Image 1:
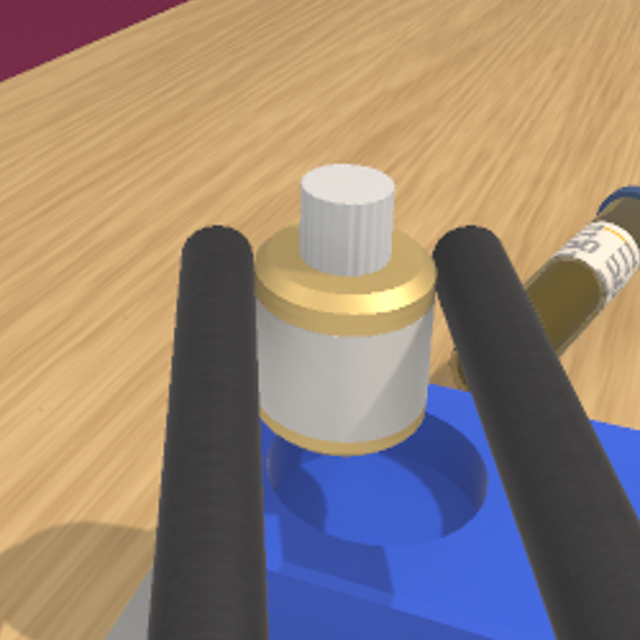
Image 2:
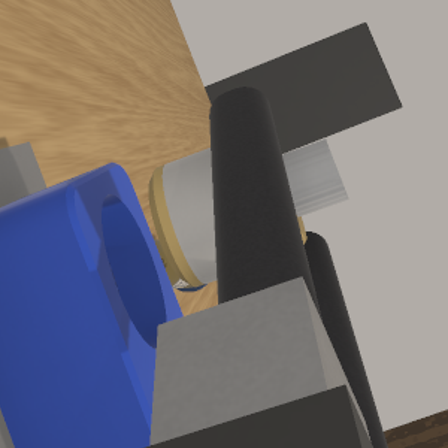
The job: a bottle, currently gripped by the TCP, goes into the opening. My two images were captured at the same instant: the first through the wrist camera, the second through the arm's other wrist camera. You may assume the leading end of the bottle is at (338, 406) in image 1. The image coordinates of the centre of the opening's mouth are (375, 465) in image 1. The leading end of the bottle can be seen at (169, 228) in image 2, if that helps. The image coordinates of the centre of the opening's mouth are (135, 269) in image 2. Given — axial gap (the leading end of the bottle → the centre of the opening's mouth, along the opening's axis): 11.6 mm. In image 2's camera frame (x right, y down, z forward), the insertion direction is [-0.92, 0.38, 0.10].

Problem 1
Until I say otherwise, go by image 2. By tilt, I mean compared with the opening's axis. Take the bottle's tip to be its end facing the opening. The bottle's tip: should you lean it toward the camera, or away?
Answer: toward
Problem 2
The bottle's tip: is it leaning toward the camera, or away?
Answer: away
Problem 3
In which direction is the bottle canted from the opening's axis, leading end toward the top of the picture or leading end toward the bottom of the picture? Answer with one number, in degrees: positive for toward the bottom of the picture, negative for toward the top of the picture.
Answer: -1.3
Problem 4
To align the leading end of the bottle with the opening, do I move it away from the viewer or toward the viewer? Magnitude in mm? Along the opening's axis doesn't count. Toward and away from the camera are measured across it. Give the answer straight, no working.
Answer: 3 mm away
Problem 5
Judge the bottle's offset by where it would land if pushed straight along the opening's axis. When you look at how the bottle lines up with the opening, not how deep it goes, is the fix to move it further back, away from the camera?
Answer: Yes
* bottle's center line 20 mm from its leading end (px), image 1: (342, 302)
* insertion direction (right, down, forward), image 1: [0.00, 0.95, 0.31]
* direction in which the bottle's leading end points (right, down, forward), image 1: [0.00, 0.94, 0.35]
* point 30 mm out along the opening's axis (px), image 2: (253, 224)
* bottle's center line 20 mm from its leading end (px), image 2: (250, 199)
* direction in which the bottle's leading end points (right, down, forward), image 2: [-0.92, 0.36, 0.13]
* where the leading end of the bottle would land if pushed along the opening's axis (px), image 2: (124, 246)
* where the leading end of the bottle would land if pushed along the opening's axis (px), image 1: (336, 464)
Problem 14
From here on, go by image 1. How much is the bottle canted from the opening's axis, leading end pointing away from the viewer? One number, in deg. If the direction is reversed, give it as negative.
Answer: 2.2
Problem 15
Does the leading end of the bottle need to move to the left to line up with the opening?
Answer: no
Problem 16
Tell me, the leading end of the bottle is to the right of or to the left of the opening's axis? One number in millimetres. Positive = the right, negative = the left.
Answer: -7
